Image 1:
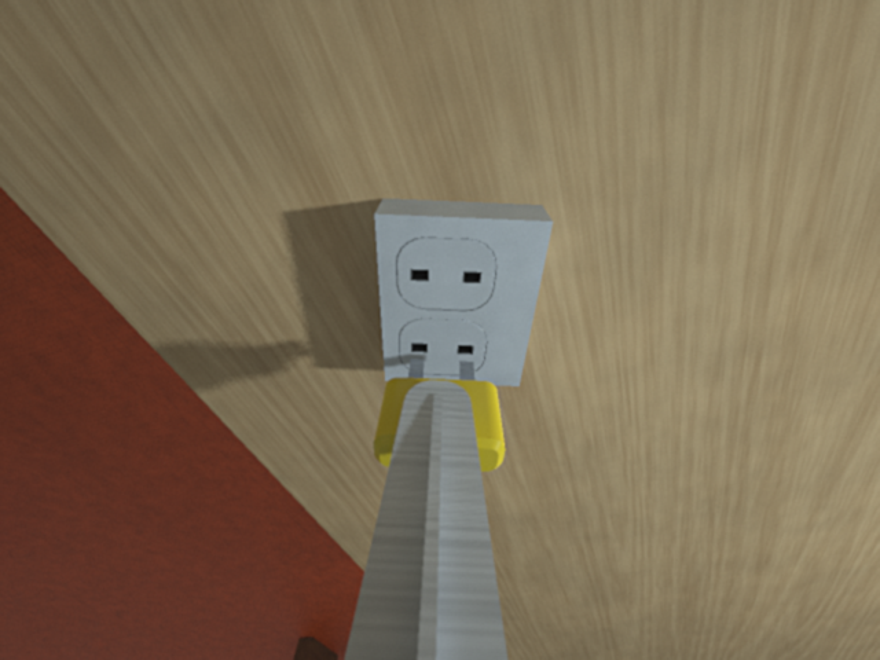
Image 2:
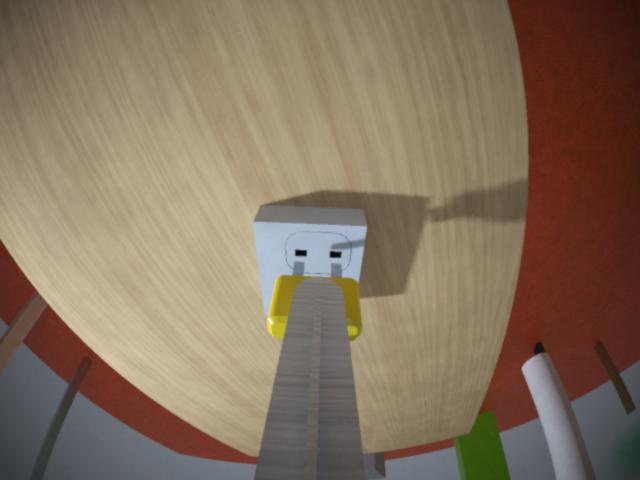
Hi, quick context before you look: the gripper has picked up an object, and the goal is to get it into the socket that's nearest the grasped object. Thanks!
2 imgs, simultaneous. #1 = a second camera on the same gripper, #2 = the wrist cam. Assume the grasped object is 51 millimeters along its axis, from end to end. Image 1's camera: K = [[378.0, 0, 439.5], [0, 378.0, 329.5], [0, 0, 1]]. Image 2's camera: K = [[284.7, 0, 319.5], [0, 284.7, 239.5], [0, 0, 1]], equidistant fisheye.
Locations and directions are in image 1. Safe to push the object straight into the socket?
Yes. It's lined up and straight, so slide it straight in.
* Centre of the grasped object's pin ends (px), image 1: [441, 362]
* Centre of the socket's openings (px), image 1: [442, 348]
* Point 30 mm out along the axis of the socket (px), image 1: [440, 392]
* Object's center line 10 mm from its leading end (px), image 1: [441, 377]
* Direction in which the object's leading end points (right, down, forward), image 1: [0.03, -0.56, 0.83]
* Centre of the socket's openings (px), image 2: [318, 253]
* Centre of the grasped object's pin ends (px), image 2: [317, 264]
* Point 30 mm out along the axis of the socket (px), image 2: [316, 286]
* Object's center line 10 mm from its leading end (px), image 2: [317, 275]
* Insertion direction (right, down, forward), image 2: [0.03, -0.56, 0.83]
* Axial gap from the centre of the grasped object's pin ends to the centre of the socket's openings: 11 mm
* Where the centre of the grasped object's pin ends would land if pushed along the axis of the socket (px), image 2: [318, 253]
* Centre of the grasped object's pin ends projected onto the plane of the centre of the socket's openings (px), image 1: [442, 348]
